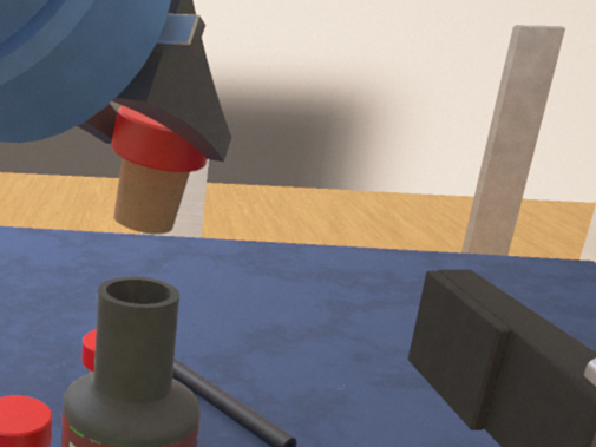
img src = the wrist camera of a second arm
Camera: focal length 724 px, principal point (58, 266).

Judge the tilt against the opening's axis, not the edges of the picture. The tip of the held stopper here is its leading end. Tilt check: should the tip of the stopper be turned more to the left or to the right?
right

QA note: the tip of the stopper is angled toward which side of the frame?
Left

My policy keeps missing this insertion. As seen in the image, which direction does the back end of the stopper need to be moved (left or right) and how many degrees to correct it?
Left, 8 degrees

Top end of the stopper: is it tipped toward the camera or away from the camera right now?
toward

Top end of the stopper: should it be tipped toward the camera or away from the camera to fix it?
away

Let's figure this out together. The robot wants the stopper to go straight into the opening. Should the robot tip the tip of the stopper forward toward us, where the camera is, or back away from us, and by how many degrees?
Forward toward us, 5 degrees.
